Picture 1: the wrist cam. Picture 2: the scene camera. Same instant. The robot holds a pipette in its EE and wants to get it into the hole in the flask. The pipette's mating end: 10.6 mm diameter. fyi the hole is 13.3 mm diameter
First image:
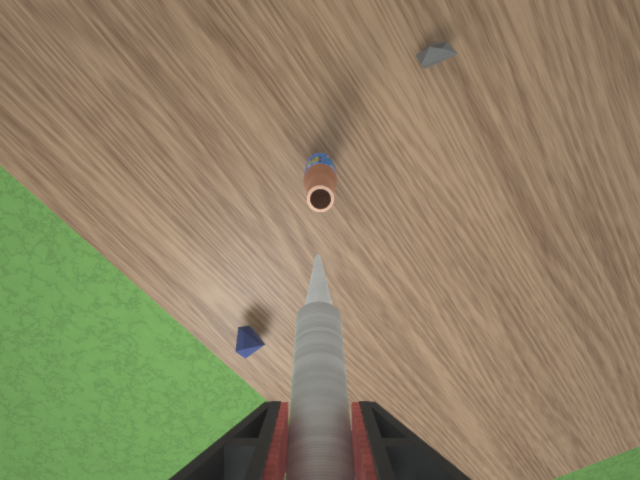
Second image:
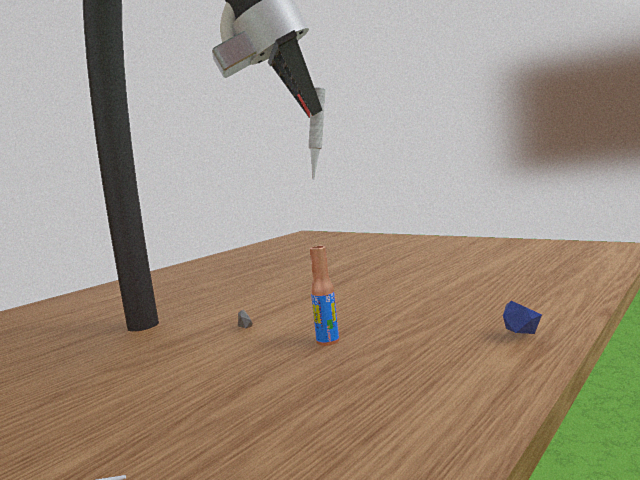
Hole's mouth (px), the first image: [320, 199]
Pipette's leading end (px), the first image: [318, 256]
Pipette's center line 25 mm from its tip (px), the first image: [318, 298]
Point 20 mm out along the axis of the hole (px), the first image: [320, 209]
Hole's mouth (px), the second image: [317, 247]
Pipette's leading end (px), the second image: [313, 179]
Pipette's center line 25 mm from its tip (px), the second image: [314, 156]
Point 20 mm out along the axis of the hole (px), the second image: [315, 229]
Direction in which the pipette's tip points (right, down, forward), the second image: [-0.06, 0.99, 0.14]
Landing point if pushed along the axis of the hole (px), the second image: [320, 247]
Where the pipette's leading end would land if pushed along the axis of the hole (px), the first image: [318, 204]
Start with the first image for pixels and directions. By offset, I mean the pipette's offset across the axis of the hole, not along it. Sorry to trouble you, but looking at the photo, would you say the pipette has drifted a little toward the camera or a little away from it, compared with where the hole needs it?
away
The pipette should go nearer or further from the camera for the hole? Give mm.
Nearer, 3 mm.
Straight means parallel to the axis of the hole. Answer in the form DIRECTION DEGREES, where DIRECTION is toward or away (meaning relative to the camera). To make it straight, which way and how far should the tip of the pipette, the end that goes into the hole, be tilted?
away 10
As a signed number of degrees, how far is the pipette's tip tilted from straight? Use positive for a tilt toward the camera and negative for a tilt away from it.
+10°
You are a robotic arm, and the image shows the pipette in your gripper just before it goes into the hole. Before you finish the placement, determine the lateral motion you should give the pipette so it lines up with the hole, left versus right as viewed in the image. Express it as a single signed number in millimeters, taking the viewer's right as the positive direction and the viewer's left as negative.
+1 mm
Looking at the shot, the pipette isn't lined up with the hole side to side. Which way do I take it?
Right
